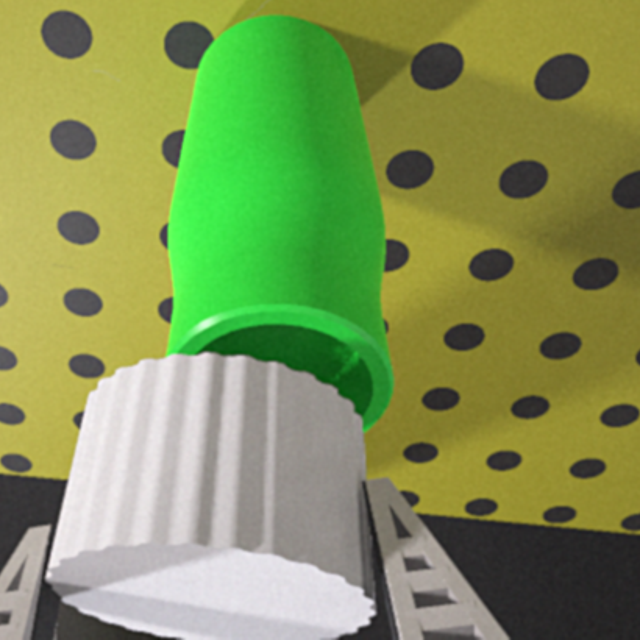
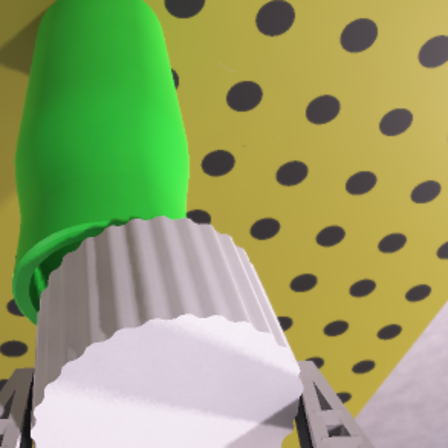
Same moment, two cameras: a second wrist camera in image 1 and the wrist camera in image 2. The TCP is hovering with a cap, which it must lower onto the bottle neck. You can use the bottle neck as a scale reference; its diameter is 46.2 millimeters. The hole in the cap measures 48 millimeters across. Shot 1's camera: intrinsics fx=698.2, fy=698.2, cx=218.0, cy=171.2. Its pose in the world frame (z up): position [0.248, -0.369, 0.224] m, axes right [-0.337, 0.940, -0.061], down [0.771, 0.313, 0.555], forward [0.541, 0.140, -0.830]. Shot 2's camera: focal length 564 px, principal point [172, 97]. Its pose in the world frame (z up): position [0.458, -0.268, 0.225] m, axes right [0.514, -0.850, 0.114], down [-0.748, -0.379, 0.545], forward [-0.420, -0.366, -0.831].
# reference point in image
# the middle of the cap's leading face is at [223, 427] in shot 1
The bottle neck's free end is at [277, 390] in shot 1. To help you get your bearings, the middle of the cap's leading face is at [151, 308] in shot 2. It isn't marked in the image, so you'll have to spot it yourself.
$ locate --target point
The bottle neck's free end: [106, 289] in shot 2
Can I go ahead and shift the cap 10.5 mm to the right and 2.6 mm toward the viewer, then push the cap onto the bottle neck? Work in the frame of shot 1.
No. Swing the cap's rear end 10° toward the viewer, pivoting on its leading end. Then make that move, and slide it straight on.

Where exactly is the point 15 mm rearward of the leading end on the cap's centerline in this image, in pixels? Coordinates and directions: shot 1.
[216, 507]

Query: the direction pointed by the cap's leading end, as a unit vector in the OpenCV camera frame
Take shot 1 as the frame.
[0.08, -0.69, 0.72]

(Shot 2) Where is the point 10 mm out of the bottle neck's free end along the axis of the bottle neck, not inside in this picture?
[106, 324]

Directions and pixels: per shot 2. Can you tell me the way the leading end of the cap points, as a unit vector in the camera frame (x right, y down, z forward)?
[-0.17, -0.39, 0.90]

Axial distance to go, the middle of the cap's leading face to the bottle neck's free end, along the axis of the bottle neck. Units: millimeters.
7.3 mm

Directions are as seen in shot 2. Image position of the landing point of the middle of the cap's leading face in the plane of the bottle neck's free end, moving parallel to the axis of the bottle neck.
[148, 284]

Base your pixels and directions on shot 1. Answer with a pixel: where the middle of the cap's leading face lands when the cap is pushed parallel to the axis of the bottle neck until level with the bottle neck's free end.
[225, 397]

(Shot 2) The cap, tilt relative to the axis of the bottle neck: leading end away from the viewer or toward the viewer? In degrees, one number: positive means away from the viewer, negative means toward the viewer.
+10

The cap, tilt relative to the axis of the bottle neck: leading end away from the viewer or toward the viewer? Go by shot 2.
away
